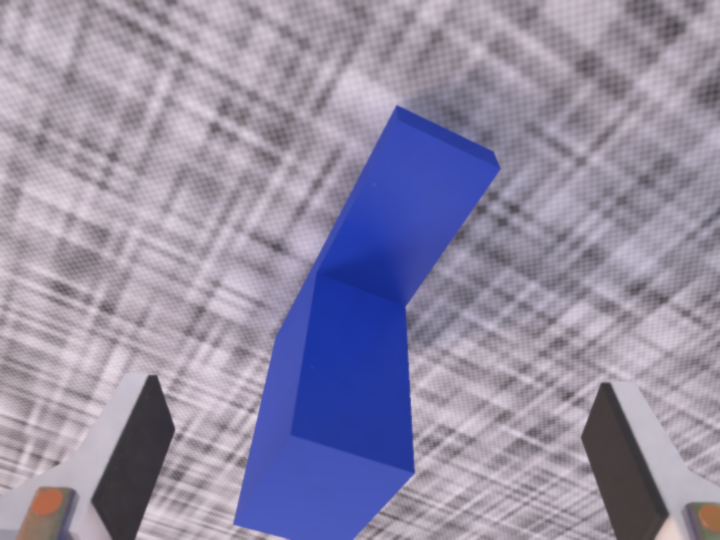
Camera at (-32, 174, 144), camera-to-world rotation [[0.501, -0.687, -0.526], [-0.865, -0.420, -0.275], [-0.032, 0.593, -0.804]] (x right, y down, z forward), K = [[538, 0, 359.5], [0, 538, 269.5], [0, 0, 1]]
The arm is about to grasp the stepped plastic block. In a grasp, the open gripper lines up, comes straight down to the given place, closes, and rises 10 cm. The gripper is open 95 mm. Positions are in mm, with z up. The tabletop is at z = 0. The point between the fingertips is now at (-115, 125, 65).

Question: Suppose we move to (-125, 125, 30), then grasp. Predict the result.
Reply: It's held firmly, and lifts cleanly.

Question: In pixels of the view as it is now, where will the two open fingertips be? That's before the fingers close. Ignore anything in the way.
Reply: (194, 329) and (526, 333)
